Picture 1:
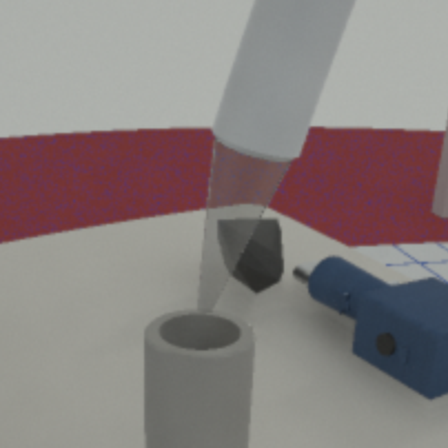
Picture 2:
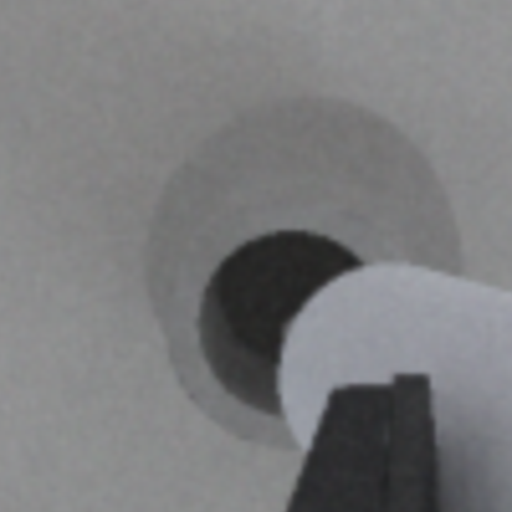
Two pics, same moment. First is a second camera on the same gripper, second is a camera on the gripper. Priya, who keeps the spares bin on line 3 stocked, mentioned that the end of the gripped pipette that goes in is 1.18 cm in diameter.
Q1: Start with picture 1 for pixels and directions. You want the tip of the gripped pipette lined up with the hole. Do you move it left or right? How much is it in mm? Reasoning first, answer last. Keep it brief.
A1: Tip at (204, 309), hole at (200, 331)
Gap along the axis ≈ 3.9 mm
Pushed straight in, it lands at (203, 332)
Its miss has a component of 3.4 px right
Scale that way ≈ 6.23 px/mm
Offset = 3.4 / 6.23 = 0.5 mm
Answer: Left, 0.5 mm

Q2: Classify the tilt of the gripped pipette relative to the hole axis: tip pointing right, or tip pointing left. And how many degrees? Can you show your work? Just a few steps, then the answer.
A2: Tip at (204, 309)
30 mm back along its center line: (260, 128)
If it were straight, that would be at (216, 121)
The difference has a component of 43.9 px right
At about 6.92 px/mm, that's 43.9 / 6.92 = 6.3 mm
Its back end leans asin(6.3 / 30) = 12° that way, so its tip points left
Answer: Left, 12 degrees

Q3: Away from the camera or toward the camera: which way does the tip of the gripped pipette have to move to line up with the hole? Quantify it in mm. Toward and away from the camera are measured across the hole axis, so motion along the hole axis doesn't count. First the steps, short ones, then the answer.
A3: Tip at (204, 309), hole at (200, 331)
Gap along the axis ≈ 3.9 mm
Pushed straight in, it lands at (203, 332)
Its miss has a component of 0.7 px toward the camera
Scale that way ≈ 2.71 px/mm
Offset = 0.7 / 2.71 = 0.3 mm
Answer: Away, 0.3 mm
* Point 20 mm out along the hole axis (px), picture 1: (206, 211)
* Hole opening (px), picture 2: (293, 324)
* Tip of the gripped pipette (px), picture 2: (300, 333)
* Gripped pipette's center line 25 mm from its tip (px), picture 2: (380, 371)
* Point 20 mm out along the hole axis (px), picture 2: (286, 361)
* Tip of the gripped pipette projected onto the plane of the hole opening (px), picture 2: (301, 326)
